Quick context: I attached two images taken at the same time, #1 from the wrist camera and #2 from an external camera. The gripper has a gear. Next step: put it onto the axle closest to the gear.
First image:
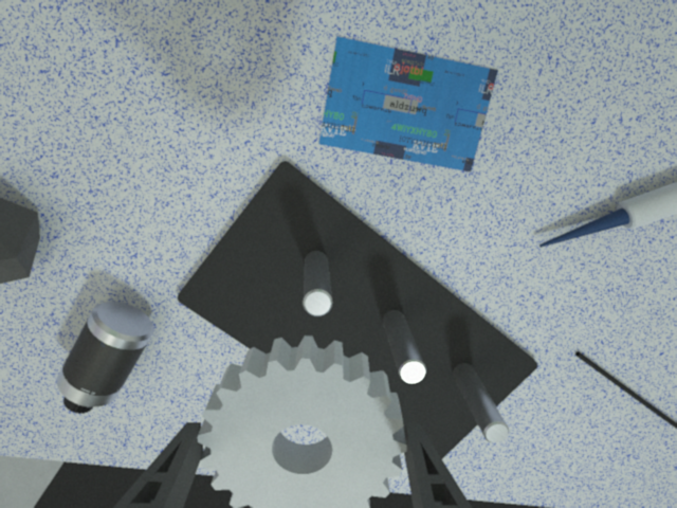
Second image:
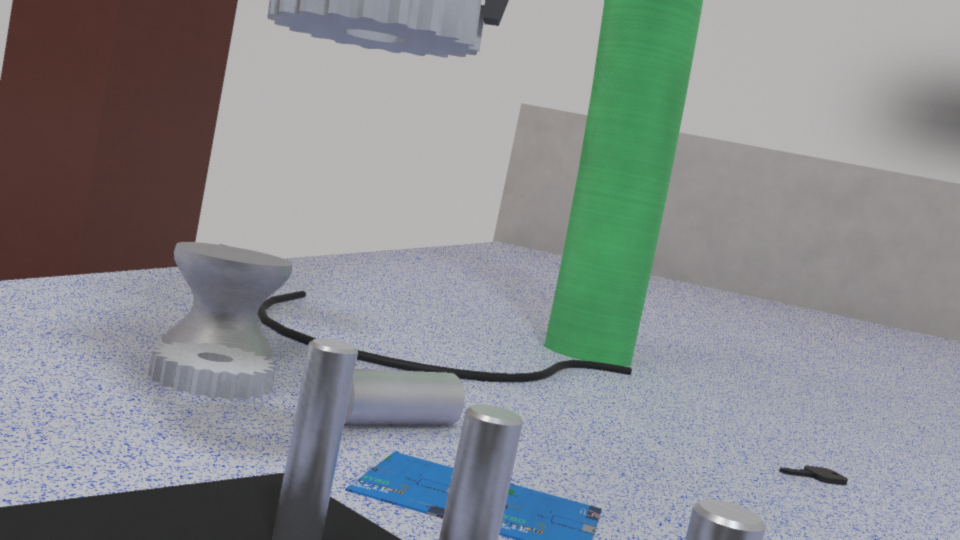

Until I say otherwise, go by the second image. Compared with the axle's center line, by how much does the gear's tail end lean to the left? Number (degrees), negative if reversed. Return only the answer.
3

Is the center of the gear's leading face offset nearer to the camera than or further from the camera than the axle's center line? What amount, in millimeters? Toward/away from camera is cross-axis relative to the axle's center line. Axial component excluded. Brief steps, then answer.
The second image: leading end at (374, 36), axle at (334, 343)
The first image: leading end at (305, 421), axle at (317, 303)
Let g be the gap along the axis, d the offset away from the second image's camera, and s the offset to the right in the second image
s ≈ -4.8 mm
In the second image it looks 81.2 mm out along the axis: 0.98 g + 0.2 d = 81.2
In the first image it looks 33.8 mm out along the axis: 0.41 g - 0.9 d - 0.15 s = 33.8
Solving: g = 82.7 mm, d = 0.9 mm
Answer: Further, 0.9 mm

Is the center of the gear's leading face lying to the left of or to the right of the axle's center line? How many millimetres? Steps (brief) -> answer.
Leading end at (374, 36), axle at (334, 343)
Gap along the axis ≈ 82.6 mm
Pushed straight on, it lands at (316, 340)
Its miss has a component of 17.8 px to the left
Scale that way ≈ 3.73 px/mm
Offset = 17.8 / 3.73 = 4.8 mm
Answer: Left, 4.8 mm
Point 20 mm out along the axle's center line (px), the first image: (318, 323)
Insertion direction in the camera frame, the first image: [-0.06, -0.31, 0.95]
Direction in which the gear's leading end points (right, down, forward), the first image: [0.00, -0.32, 0.95]
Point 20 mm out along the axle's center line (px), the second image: (348, 271)
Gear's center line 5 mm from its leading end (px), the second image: (377, 16)
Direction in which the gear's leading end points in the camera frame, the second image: [-0.14, 0.99, 0.09]
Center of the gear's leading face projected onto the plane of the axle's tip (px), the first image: (307, 303)
